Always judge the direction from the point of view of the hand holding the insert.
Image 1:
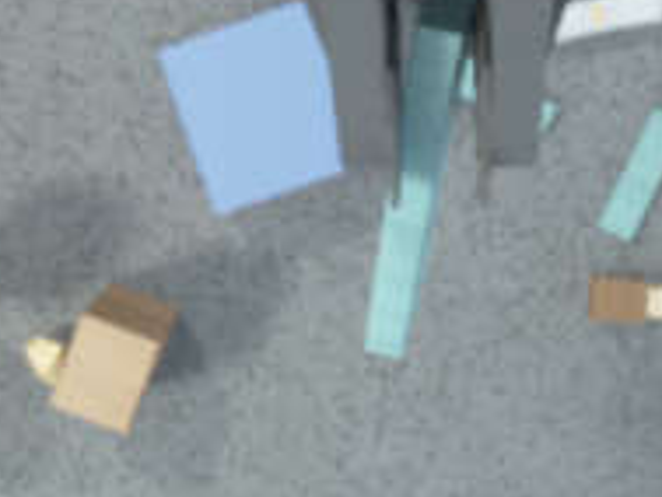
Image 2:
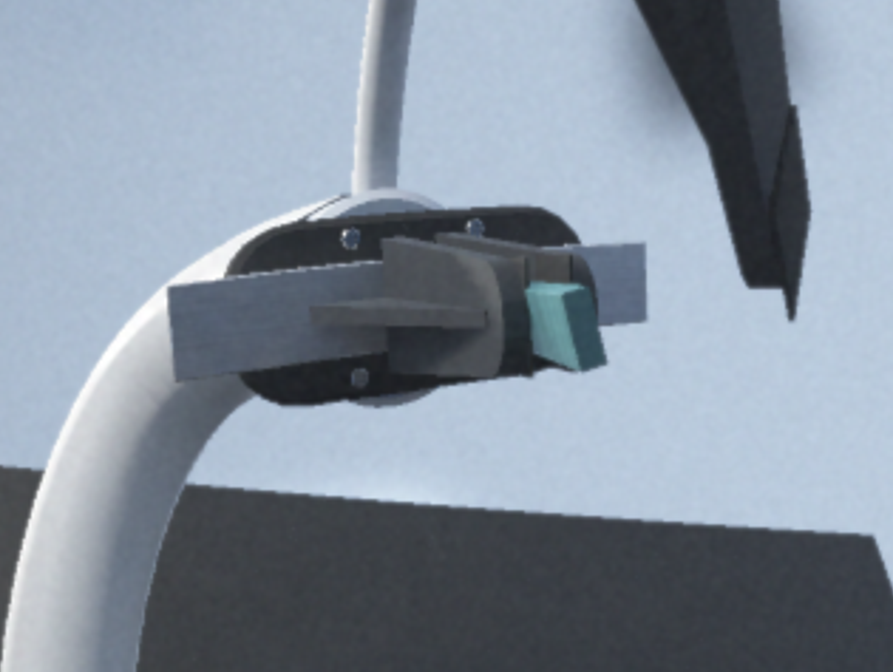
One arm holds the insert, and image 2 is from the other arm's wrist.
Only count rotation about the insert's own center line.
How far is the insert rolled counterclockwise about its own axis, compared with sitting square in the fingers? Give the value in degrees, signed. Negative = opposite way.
-11.7
